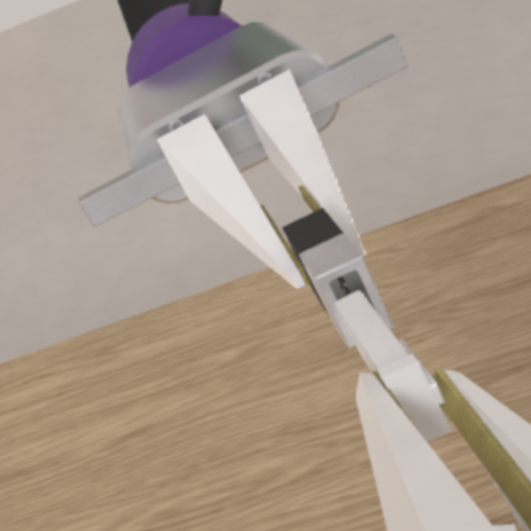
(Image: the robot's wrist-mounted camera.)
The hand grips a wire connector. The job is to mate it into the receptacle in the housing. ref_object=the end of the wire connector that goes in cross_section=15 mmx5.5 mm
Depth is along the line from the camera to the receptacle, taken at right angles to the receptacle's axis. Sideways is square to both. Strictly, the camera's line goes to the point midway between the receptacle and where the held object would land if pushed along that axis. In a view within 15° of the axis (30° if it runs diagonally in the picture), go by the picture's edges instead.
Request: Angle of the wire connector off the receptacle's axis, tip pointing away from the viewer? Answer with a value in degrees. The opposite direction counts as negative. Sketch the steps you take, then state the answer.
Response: Tip at [360, 323]
20 mm back along its center line: [407, 389]
If it were straight, that would be at [406, 390]
The difference has a component of 0.4 px toward the viewer
At about 4.63 px/mm, that's 0.4 / 4.63 = 0.1 mm
Its rear end leans asin(0.1 / 20) = 0° that way
So: 0

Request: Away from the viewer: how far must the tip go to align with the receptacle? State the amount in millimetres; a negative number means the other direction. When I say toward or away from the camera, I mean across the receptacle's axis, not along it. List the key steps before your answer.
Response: Tip at [360, 323], receptacle at [355, 304]
Gap along the axis ≈ 8.4 mm
Pushed straight in, it lands at [344, 300]
Its miss has a component of 8.5 px toward the viewer
Scale that way ≈ 4.03 px/mm
Offset = 8.5 / 4.03 = 2.1 mm
So: 2.1

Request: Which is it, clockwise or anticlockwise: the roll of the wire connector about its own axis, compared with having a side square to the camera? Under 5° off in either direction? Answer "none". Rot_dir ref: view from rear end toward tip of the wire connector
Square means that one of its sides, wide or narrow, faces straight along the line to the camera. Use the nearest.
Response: Clockwise

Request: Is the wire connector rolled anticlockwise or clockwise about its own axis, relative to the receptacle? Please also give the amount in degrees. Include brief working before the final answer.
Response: Across its tip, its midline runs from [347, 330] to [373, 317]
Matched to the receptacle, that would run from [347, 329] to [374, 317]
So it's rolled about 2° anticlockwise
So: 2° anticlockwise

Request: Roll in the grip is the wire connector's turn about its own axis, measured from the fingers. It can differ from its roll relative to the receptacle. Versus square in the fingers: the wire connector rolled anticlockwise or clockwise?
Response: Anticlockwise
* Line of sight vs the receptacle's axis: 38°
